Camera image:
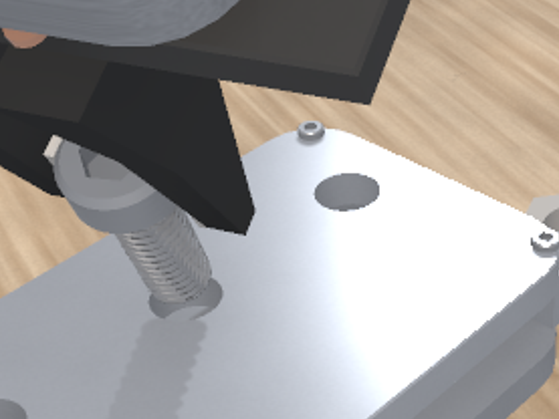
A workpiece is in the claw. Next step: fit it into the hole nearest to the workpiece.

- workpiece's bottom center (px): [179, 276]
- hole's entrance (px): [185, 297]
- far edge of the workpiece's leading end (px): [172, 250]
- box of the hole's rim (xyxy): [148, 273, 222, 321]
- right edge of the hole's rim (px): [222, 289]
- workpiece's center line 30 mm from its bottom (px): [127, 180]
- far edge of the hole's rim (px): [180, 275]
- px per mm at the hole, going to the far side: 3.5
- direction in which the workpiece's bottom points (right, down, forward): [0.07, 0.45, 0.89]
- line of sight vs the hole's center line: 52°
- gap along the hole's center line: 5 mm
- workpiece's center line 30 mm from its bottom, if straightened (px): [146, 130]
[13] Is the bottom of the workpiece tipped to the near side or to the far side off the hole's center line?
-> far side
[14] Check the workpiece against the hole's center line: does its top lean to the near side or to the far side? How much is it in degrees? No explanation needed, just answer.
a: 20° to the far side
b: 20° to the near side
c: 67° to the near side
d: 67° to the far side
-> b
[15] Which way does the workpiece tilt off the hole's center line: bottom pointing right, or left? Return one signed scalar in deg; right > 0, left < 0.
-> 9
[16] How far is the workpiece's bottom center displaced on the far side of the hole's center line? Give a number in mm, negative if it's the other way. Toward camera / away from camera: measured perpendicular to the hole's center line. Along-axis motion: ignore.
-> 0
